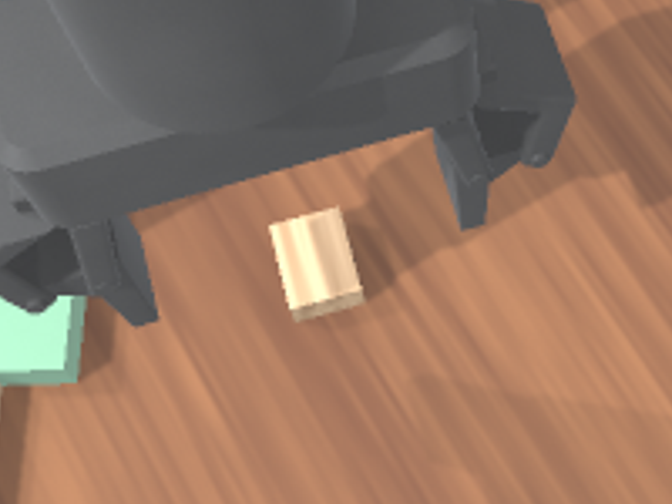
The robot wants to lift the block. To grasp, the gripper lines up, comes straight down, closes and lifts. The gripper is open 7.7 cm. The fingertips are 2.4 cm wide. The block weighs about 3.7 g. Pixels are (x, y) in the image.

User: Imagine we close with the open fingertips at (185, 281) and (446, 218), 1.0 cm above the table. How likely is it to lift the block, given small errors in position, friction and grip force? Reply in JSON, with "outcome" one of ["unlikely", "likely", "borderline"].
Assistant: {"outcome": "borderline"}
